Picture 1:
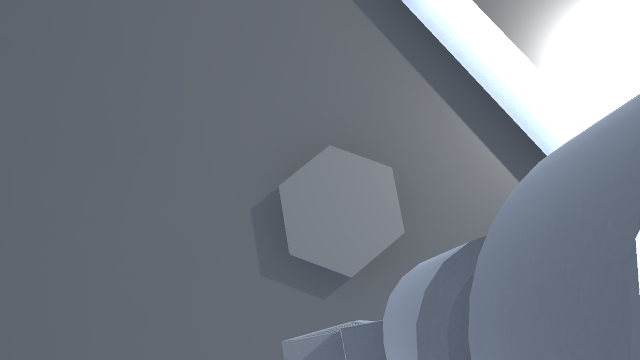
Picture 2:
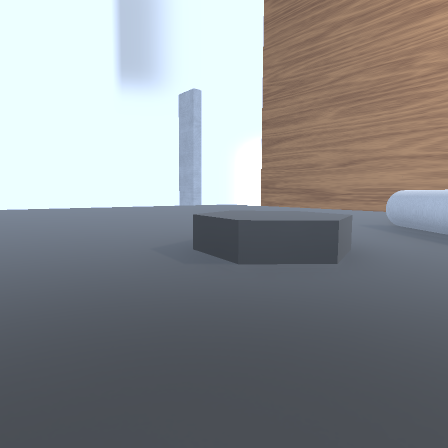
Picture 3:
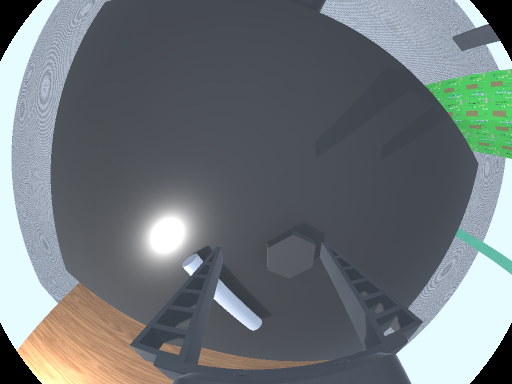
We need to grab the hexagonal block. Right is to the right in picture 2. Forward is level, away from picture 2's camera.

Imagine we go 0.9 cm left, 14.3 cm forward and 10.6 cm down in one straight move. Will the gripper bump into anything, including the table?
Yes
